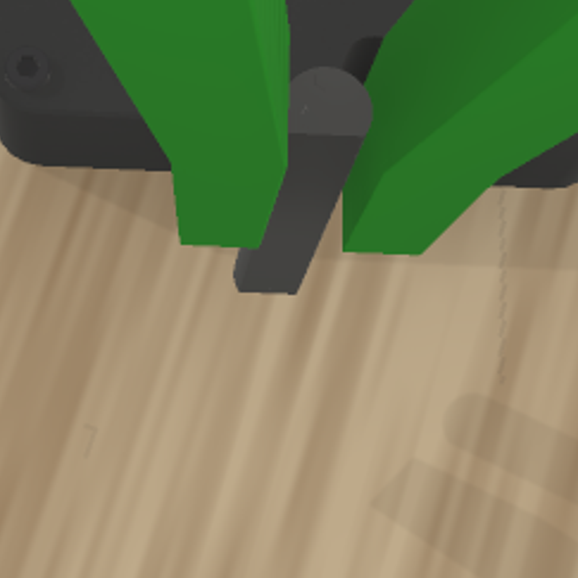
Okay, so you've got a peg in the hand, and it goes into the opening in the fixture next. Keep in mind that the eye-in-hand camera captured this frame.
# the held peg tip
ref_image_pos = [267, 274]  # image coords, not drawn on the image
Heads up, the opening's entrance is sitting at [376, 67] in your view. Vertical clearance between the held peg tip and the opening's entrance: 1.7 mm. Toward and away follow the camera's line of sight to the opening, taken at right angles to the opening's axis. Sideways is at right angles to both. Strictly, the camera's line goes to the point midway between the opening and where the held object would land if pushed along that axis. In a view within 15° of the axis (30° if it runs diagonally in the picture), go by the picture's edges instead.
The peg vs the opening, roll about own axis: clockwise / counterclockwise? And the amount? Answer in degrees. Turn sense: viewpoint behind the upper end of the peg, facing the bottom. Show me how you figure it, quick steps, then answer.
Across its bottom, its midline runs from [233, 272] to [302, 275]
Matched to the opening, that would run from [233, 272] to [302, 275]
So it's rolled about 0°
=> 0°
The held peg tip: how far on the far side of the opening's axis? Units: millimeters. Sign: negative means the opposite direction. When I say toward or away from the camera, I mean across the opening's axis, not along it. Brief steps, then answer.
Bottom at [267, 274], opening at [376, 67]
Gap along the axis ≈ 1.7 mm
Pushed straight in, it lands at [266, 277]
Its miss has a component of 235.1 px towards the camera
Scale that way ≈ 7.55 px/mm
Offset = 235.1 / 7.55 = 31.1 mm
=> -31.1
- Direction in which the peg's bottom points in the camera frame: [-0.04, 0.31, 0.95]
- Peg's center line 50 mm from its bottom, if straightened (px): [314, 140]
